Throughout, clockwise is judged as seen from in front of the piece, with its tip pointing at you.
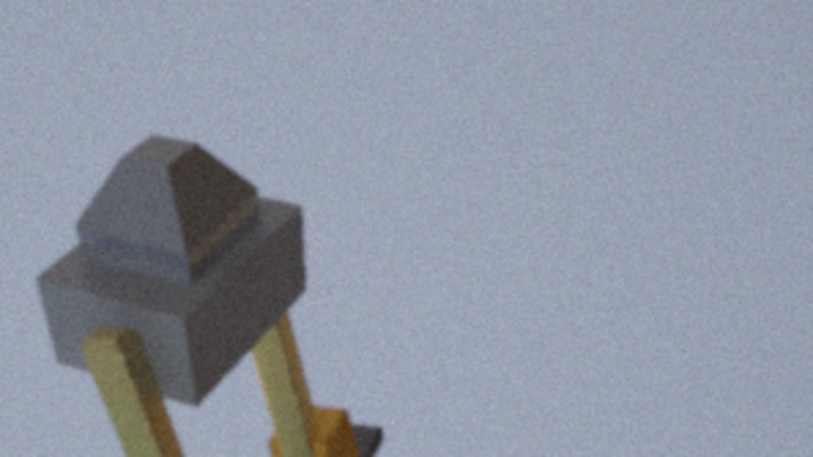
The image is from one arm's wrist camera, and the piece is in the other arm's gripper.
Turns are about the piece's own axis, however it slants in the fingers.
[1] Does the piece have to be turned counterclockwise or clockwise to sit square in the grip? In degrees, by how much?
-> 5.8° counterclockwise
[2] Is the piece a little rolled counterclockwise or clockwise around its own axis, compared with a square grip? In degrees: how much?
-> 5.8° clockwise
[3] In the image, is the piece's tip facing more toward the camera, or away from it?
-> toward
